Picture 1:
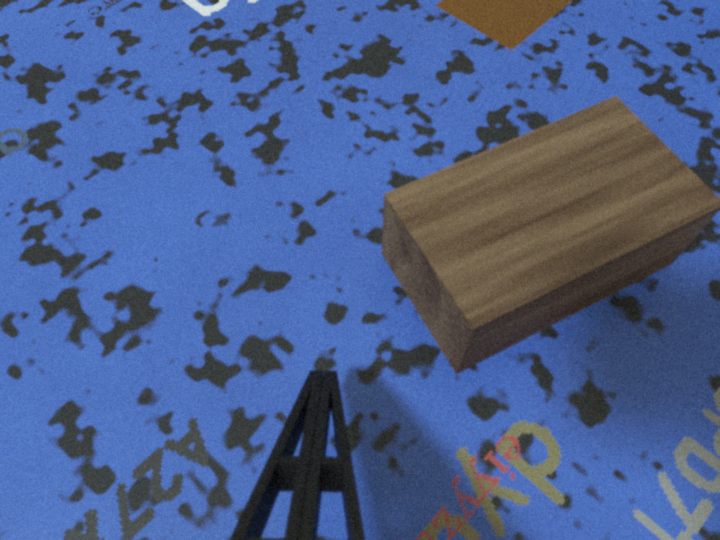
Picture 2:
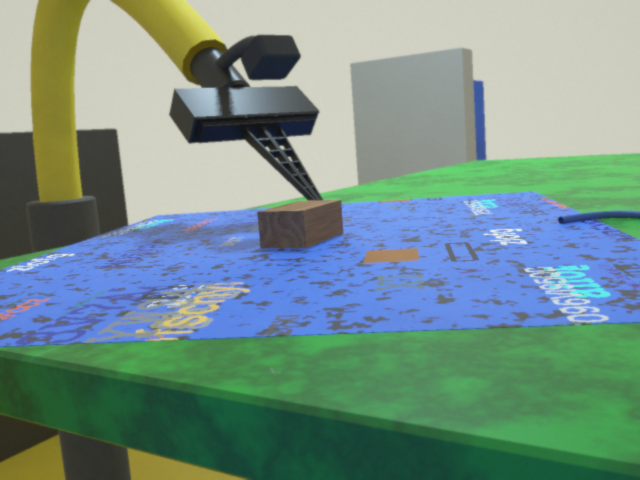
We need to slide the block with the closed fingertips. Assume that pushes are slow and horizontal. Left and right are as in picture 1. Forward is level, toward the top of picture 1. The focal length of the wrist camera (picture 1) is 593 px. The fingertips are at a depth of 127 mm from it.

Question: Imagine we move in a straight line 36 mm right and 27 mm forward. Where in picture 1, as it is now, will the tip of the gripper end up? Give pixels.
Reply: (478, 270)

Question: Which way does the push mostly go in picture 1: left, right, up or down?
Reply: right

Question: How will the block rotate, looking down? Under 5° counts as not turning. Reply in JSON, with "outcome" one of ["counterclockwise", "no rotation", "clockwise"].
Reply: {"outcome": "no rotation"}

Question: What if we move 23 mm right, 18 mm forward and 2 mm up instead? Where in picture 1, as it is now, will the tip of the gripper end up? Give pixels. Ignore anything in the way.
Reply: (428, 300)

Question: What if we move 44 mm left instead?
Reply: (120, 381)
